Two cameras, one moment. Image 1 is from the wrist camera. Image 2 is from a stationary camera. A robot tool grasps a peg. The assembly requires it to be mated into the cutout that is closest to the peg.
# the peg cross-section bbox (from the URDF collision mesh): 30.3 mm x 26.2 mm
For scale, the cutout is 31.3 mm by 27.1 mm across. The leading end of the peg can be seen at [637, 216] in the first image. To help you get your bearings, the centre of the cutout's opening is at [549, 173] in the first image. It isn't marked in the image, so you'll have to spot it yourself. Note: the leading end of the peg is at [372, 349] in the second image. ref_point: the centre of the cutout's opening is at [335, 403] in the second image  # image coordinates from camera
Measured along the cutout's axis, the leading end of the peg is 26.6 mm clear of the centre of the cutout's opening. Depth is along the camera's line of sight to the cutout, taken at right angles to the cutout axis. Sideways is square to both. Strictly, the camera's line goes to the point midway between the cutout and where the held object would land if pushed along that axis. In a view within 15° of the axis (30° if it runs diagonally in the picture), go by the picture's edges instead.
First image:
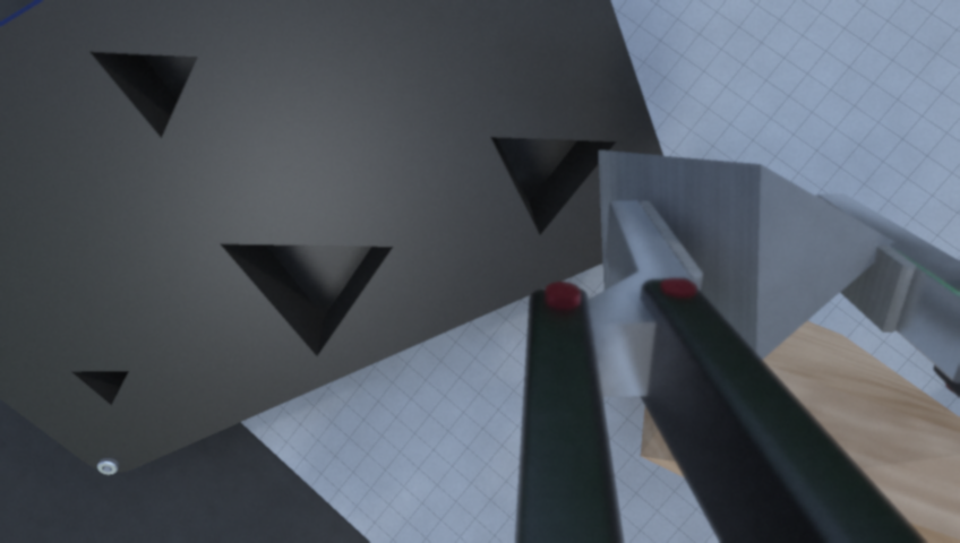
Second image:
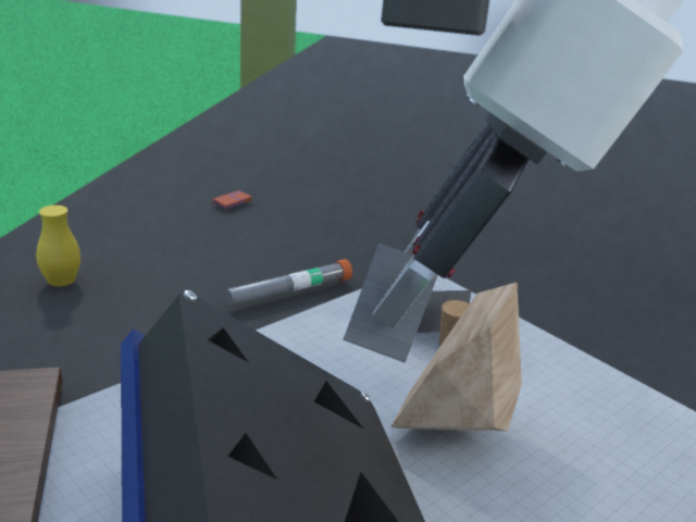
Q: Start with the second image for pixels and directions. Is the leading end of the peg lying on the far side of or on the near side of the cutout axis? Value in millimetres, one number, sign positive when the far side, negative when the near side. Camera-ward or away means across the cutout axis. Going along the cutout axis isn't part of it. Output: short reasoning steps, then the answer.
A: The second image: leading end at [372, 349], cutout at [335, 403]
The first image: leading end at [637, 216], cutout at [549, 173]
Let g be the gap along the axis, d the offset away from the second image's camera, and s the offset to the right in the second image
s ≈ -4.1 mm
In the second image it looks 29.8 mm out along the axis: 0.94 g + 0.35 d = 29.8
In the first image it looks 13.8 mm across the axis (right is positive): 0.83 d - 0.55 s = 13.8
Solving: g = 26.5 mm, d = 13.9 mm
Final answer: 13.9

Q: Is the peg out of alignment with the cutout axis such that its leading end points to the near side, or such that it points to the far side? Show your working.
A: If it were straight, the peg would be seen about 74° from end-on
It's seen about 85° from end-on
Its back end leans 85 - 74 = 11° to the far side, so its leading end points to the near side
Final answer: near side

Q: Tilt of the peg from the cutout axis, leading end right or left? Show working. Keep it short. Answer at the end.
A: Leading end at [372, 349]
30 mm back along its center line: [395, 288]
If it were straight, that would be at [415, 302]
The difference has a component of 24.4 px left
At about 2.19 px/mm, that's 24.4 / 2.19 = 11.1 mm
Its back end leans asin(11.1 / 30) = 22° that way, so its leading end points right
Final answer: right

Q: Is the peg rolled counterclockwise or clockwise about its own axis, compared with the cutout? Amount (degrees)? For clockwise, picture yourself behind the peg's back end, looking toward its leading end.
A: clockwise, 25°
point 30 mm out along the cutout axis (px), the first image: [574, 234]
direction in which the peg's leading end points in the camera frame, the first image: [-0.31, -0.21, 0.93]
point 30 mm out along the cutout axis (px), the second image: [378, 356]
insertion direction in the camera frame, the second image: [-0.64, 0.74, 0.21]
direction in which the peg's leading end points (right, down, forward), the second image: [-0.35, 0.94, -0.01]
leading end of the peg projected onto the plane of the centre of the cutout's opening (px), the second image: [335, 389]
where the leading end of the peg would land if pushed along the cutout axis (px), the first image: [606, 165]
